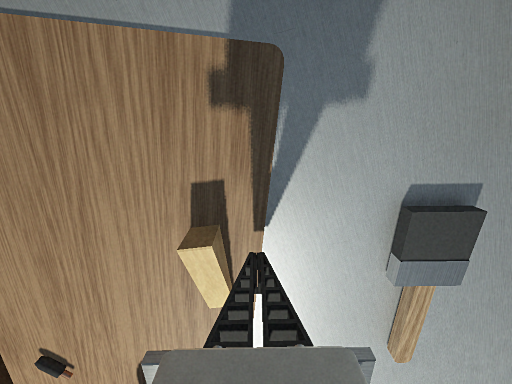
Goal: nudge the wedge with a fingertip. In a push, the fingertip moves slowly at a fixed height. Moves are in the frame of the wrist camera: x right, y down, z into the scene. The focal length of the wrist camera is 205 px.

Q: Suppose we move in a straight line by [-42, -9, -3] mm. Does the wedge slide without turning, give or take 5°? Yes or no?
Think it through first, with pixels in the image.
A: The push goes from [256, 257] to [204, 246].
In the image, it goes mostly left.
The center of mass is at [209, 265]. Projected to the push's height, it's at [208, 269].
The push's line passes above the center of mass.
Pushing left, above the center of mass, turns it counterclockwise.
Answer: No
